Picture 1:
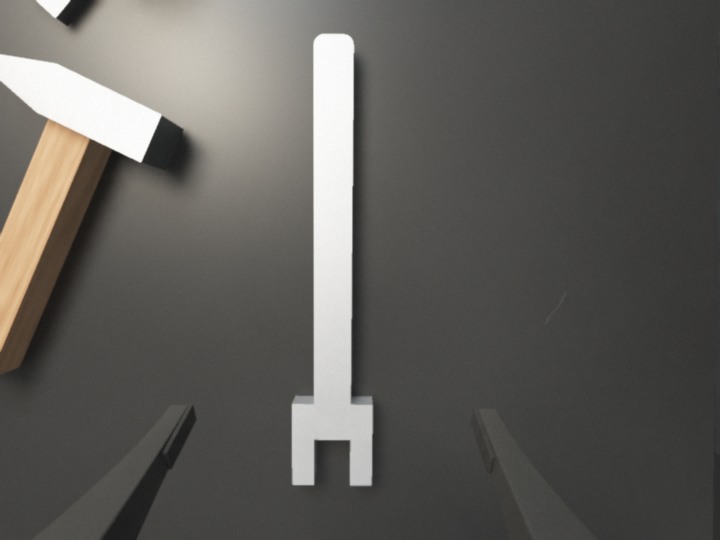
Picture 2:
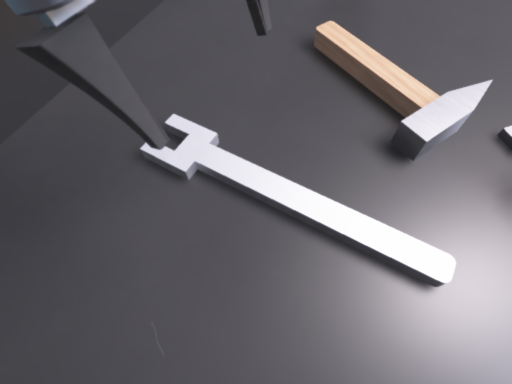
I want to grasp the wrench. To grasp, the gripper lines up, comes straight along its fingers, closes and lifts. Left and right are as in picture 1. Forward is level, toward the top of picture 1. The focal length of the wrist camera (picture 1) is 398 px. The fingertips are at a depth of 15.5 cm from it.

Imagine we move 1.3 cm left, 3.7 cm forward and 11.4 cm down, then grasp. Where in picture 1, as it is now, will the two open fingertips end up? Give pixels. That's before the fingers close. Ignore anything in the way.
(244, 285) and (405, 286)

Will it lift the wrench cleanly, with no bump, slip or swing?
Yes.

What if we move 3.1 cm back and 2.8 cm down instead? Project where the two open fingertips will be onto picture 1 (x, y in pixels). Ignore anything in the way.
(221, 451) and (454, 454)

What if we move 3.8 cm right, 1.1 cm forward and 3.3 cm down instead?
(303, 359) and (533, 362)

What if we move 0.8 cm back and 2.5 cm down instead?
(218, 404) and (455, 407)

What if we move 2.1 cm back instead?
(196, 462) and (470, 466)
